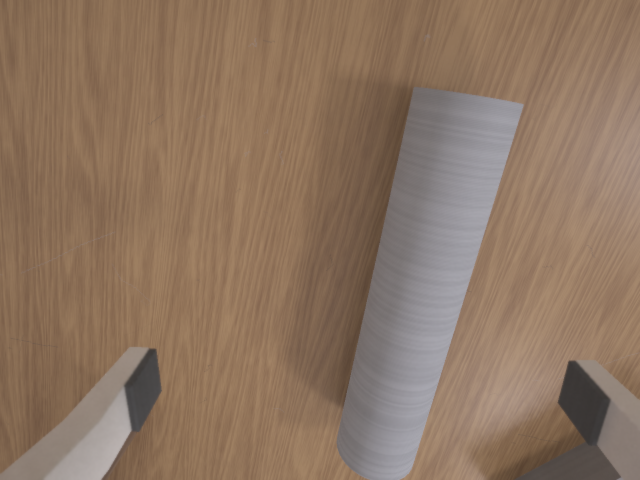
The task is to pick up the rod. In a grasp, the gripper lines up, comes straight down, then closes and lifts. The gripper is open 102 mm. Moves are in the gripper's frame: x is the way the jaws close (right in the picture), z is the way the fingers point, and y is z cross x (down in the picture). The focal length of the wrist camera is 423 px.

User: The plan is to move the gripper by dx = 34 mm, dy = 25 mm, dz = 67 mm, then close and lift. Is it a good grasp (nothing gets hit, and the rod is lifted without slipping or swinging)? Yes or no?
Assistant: No

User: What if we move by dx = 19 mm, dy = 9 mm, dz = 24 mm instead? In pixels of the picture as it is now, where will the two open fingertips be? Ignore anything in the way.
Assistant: [250, 347] and [575, 356]

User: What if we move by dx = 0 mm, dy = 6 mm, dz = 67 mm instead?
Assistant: [222, 278] and [472, 285]
